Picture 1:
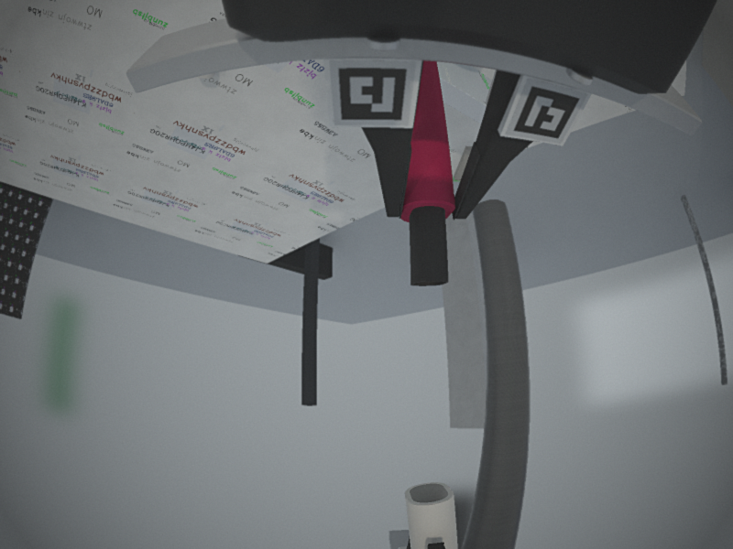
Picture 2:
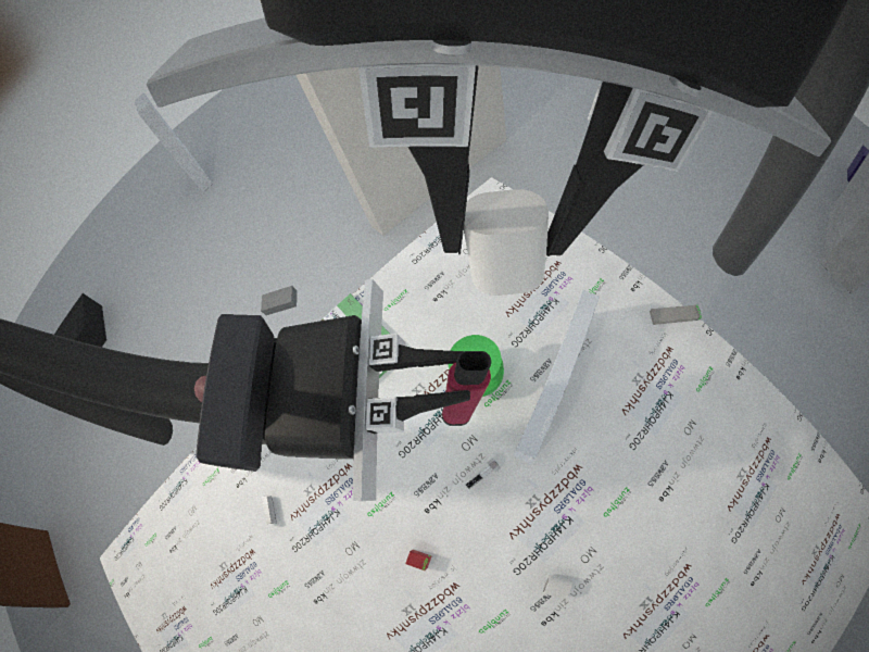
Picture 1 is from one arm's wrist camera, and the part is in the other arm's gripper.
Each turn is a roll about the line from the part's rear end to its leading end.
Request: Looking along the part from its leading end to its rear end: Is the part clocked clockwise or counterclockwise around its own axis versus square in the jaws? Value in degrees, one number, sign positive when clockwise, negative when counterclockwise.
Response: -1

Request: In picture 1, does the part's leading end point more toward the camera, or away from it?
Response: toward
